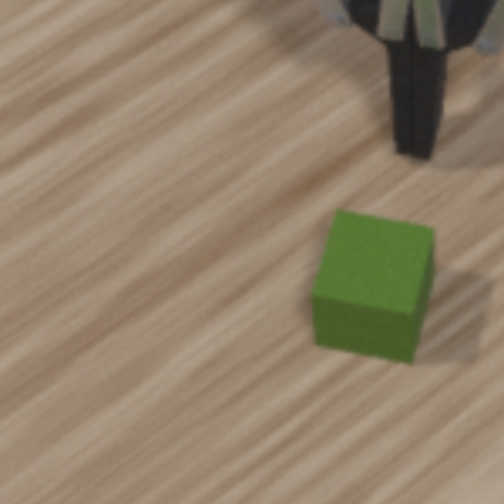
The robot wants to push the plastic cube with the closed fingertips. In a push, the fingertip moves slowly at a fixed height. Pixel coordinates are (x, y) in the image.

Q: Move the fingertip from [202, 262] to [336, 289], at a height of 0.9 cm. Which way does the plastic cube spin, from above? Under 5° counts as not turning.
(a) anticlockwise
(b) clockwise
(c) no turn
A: c
